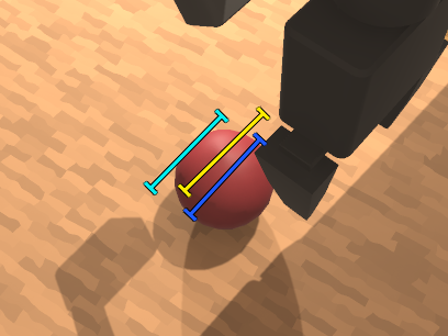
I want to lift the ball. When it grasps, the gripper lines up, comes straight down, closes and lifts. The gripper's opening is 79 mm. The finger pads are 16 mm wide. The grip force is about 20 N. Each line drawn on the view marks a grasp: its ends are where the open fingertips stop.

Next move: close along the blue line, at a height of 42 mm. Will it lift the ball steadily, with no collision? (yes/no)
yes
